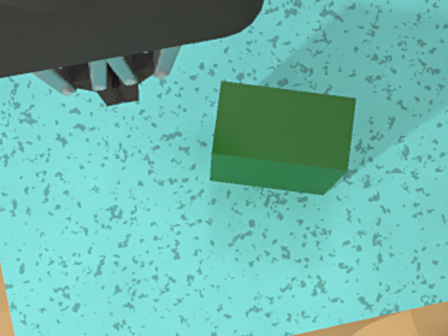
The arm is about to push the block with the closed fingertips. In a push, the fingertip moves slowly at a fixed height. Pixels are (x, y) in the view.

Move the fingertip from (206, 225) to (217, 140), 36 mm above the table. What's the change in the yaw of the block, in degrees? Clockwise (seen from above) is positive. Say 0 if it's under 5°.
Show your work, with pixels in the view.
In the view, it goes mostly up.
The center of mass is at (276, 143).
The push's line passes left of the center of mass.
Pushing up, left of the center of mass, turns it clockwise.
Answer: 34
